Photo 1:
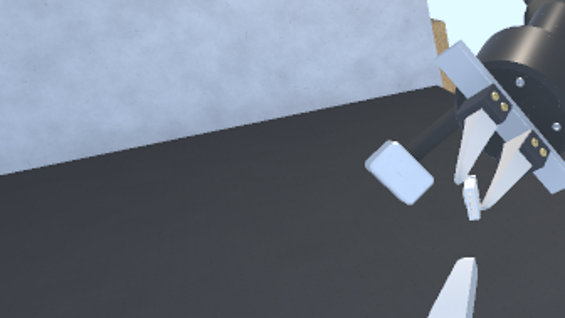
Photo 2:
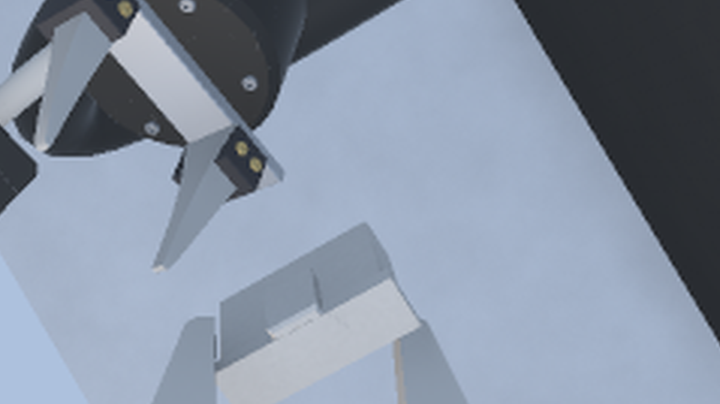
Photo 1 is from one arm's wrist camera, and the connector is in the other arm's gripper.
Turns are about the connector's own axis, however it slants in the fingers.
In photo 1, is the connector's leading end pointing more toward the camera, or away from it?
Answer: toward

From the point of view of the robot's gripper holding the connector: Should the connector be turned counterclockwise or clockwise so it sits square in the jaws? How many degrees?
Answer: clockwise, 31.5°

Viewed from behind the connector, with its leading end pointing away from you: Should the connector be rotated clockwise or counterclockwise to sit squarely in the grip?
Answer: clockwise
